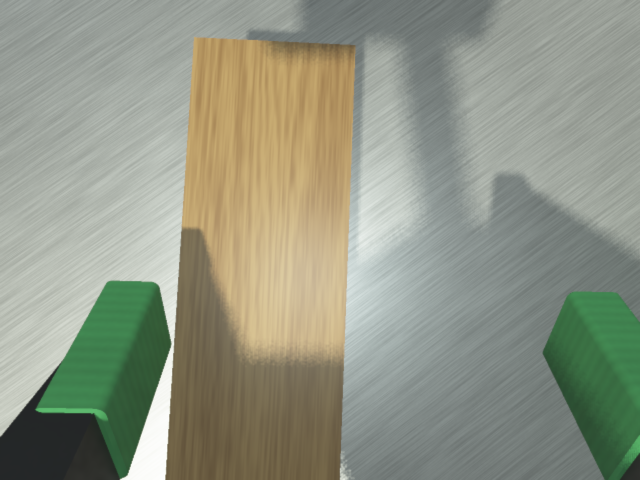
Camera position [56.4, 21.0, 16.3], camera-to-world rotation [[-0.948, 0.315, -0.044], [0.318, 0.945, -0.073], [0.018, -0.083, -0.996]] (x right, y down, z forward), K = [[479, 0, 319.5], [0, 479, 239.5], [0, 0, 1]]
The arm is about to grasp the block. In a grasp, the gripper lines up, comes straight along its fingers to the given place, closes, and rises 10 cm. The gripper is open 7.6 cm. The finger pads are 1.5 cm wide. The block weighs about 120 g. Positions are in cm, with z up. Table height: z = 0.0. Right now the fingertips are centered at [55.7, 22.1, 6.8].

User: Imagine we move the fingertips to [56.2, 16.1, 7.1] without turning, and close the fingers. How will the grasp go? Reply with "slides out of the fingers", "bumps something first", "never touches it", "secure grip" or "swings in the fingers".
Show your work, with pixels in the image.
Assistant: Open fingertips: [50, 33] and [434, 45]
Their height above the table: 7.1 cm
Way in: clear.
Between the pads: nothing. They close 2.0 cm short of it.
Answer: never touches it

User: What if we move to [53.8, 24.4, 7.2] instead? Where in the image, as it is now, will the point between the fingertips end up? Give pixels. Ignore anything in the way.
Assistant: [504, 410]

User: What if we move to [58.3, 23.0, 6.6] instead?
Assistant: [252, 408]

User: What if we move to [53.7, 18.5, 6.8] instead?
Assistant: [399, 119]

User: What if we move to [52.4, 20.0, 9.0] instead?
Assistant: [537, 135]
